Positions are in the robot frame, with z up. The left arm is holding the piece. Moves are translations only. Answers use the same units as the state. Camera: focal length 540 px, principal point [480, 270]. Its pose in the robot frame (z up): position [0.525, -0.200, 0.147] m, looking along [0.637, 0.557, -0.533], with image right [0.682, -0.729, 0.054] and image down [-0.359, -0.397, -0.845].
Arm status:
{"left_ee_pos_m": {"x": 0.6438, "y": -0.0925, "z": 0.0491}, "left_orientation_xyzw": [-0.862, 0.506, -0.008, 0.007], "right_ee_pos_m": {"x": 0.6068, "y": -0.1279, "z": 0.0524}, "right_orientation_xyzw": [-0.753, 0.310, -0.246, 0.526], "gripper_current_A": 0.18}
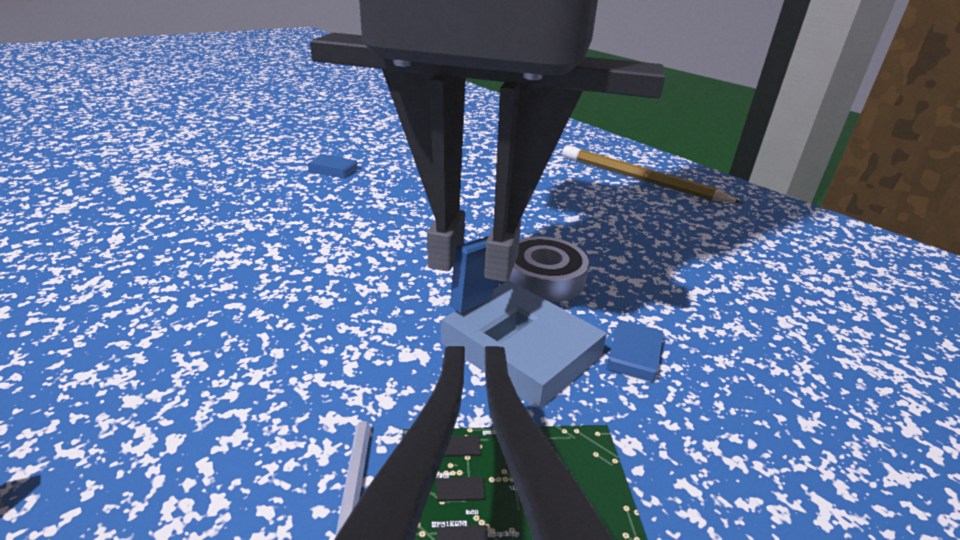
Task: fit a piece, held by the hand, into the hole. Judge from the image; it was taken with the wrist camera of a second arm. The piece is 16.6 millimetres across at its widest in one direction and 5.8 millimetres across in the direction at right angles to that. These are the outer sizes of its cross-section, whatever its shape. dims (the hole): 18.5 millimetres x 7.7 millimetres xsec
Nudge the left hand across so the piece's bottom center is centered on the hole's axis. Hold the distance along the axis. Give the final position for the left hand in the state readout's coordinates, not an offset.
{"x": 0.6463, "y": -0.1090, "z": 0.0491}
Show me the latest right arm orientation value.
[-0.753, 0.310, -0.246, 0.526]
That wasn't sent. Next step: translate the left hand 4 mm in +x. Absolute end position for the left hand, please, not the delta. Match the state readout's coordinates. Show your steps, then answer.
Now at {"x": 0.6438, "y": -0.0925, "z": 0.0491}
Move by {"x": 0.0040, "y": 0.0000, "z": 0.0000}
x: 0.6438 + 0.0040 = 0.6478
y: -0.0925 + 0.0000 = -0.0925
z: 0.0491 + 0.0000 = 0.0491
=> {"x": 0.6478, "y": -0.0925, "z": 0.0491}
